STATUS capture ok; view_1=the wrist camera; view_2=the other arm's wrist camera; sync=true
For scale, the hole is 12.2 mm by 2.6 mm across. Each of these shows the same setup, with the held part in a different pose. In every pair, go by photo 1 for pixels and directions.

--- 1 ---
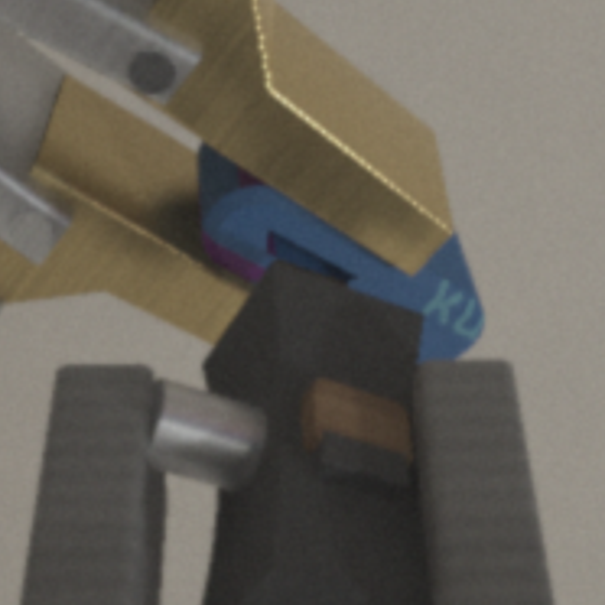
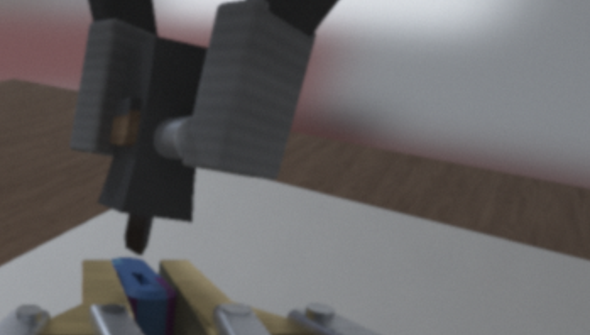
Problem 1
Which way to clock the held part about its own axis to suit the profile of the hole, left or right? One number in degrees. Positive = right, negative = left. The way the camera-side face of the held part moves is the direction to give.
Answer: 10
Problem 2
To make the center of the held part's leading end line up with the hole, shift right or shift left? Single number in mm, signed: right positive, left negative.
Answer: 0
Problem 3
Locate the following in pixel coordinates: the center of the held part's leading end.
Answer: [309, 275]
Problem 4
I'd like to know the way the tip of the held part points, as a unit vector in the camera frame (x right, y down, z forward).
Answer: [-0.03, -0.67, 0.74]

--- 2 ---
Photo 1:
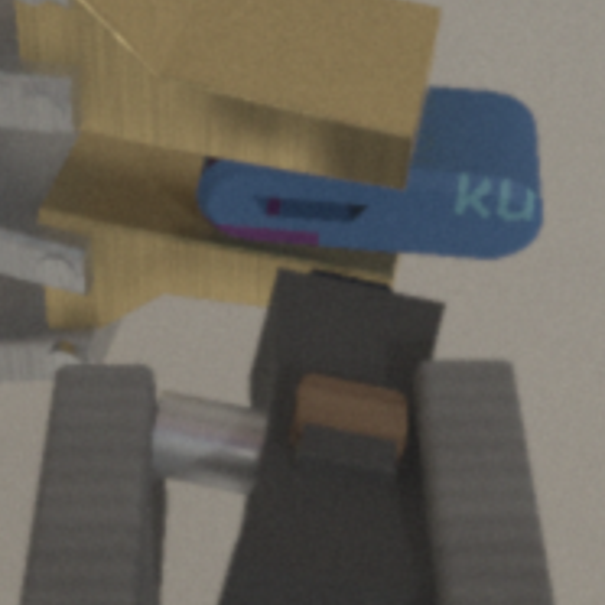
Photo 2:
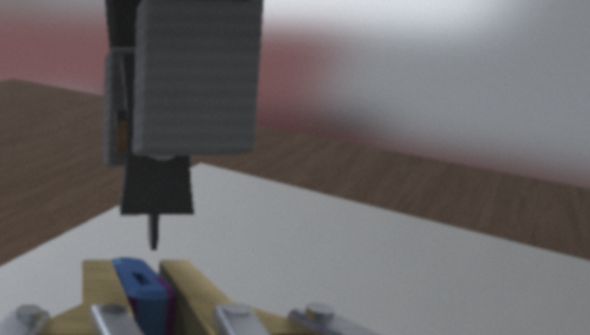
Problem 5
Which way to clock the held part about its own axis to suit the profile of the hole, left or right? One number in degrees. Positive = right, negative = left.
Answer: -9
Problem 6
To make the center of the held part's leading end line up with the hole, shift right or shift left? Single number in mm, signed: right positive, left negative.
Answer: -5
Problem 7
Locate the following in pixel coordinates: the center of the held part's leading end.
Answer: [350, 280]
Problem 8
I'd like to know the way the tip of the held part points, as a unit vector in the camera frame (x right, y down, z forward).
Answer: [0.08, -0.64, 0.77]

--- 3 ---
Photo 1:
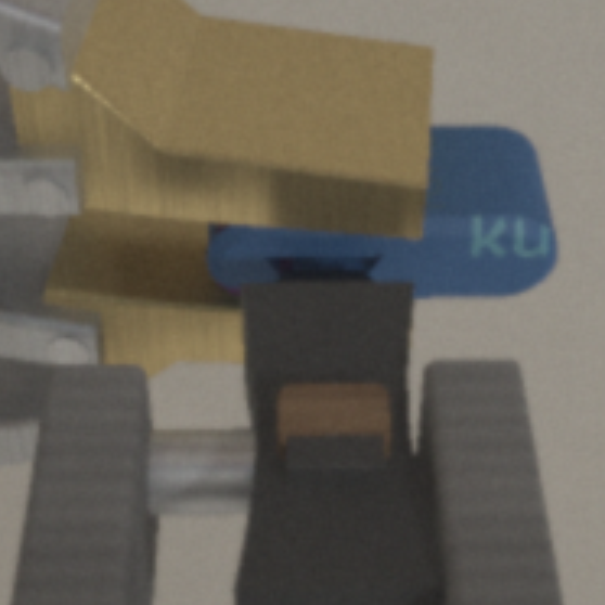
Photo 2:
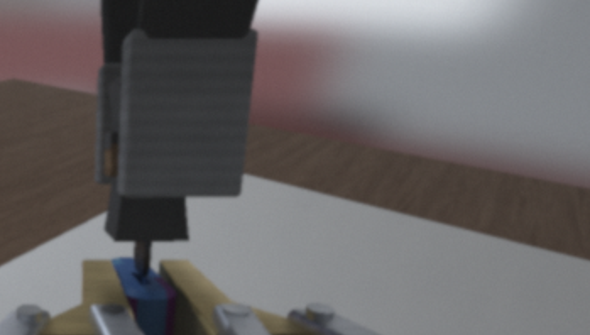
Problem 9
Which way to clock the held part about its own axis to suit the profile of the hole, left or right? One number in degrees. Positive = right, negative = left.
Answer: 0
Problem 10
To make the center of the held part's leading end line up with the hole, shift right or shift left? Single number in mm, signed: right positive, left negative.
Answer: 0
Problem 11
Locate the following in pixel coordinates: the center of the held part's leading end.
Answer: [324, 274]
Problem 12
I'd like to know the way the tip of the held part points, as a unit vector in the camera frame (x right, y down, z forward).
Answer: [-0.03, -0.67, 0.74]

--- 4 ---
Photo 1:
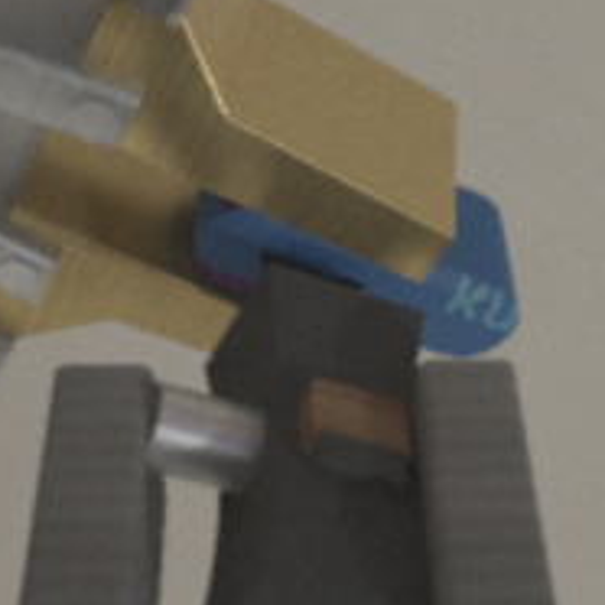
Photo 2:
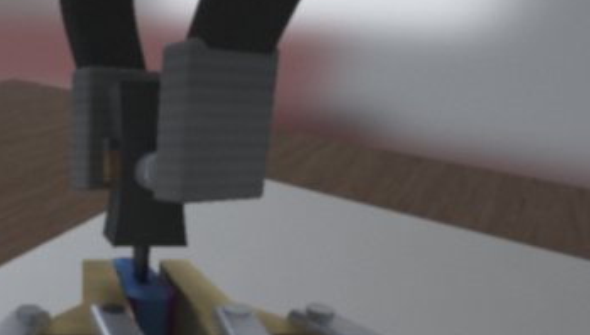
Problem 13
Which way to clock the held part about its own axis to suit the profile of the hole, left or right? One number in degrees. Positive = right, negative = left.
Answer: 0
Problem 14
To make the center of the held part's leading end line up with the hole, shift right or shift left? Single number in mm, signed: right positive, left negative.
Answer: 0
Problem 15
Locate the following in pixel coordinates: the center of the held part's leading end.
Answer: [310, 275]
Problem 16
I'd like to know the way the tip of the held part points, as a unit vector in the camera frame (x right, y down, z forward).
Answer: [-0.03, -0.67, 0.74]

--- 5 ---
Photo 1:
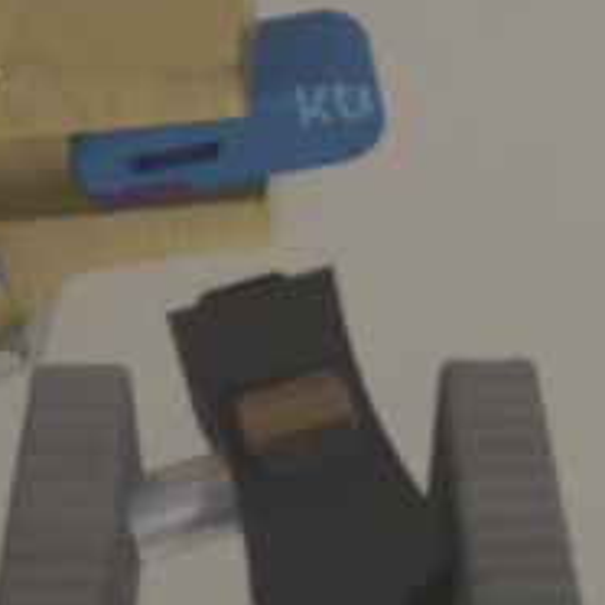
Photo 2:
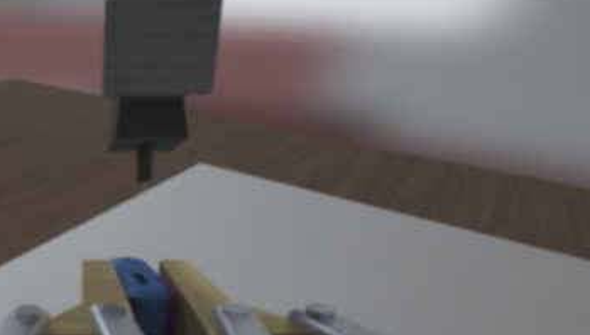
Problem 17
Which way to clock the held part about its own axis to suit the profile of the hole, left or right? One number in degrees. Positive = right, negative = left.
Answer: -2
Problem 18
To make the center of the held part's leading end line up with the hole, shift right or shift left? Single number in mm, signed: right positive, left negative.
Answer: -6
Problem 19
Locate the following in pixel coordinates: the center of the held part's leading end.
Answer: [240, 285]
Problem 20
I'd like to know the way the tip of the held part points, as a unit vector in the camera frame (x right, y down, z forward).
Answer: [-0.28, -0.61, 0.74]
